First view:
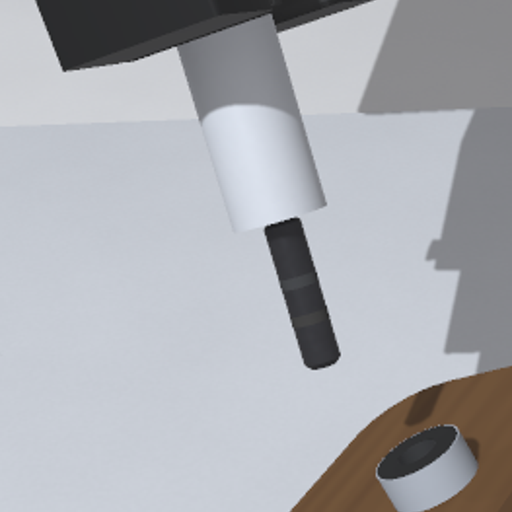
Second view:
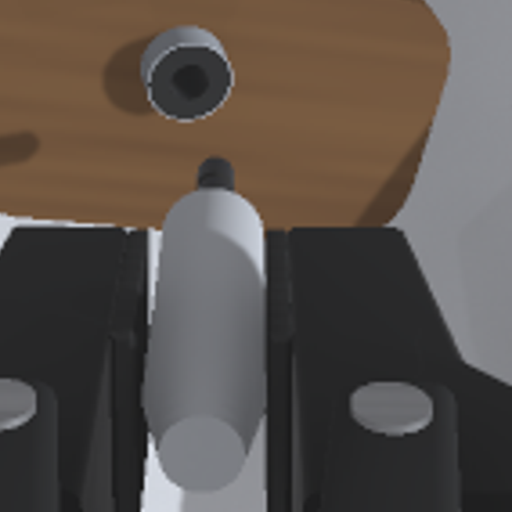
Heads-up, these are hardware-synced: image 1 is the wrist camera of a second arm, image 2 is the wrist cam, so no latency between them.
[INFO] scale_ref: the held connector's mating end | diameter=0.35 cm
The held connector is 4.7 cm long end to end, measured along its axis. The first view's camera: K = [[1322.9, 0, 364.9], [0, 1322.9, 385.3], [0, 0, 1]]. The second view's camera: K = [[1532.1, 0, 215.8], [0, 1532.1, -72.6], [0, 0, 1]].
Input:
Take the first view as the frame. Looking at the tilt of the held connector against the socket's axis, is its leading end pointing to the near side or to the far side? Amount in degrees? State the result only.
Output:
6 degrees to the near side
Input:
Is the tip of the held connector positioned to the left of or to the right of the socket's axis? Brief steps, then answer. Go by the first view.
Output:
Leading end at (324, 365), socket at (416, 452)
Gap along the axis ≈ 11.4 mm
Pushed straight in, it lands at (383, 464)
Its miss has a component of 34.8 px left
Scale that way ≈ 10.62 px/mm
Offset = 34.8 / 10.62 = 3.3 mm
Answer: Left
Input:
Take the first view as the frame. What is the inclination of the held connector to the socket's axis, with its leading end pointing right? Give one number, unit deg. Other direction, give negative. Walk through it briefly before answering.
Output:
Leading end at (324, 365)
20 mm back along its center line: (260, 153)
If it were straight, that would be at (211, 177)
The difference has a component of 55.0 px right
At about 11.31 px/mm, that's 55.0 / 11.31 = 4.9 mm
Its back end leans asin(4.9 / 20) = 14° that way, so its leading end points left
Answer: -14
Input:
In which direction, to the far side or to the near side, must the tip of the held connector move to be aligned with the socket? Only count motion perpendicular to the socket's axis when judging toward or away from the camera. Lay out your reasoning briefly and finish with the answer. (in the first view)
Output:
The first view: leading end at (324, 365), socket at (416, 452)
The second view: leading end at (215, 171), socket at (189, 82)
Let g be the gap along the axis, d the offset away from the first view's camera, and s the offset to the right in the first view
s ≈ -3.3 mm
In the first view it looks 11.2 mm out along the axis: 0.93 g + 0.36 d + 0.01 s = 11.2
In the second view it looks -0.8 mm across the axis (right is positive): -0.97 d - 0.23 s = -0.8
Solving: g = 11.5 mm, d = 1.6 mm
Answer: Near side
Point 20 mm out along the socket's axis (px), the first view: (310, 271)
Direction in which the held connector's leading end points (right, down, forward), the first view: [0.28, 0.94, 0.19]
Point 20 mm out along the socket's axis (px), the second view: (231, 187)
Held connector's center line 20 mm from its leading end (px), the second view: (210, 267)
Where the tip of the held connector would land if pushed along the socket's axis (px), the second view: (193, 113)
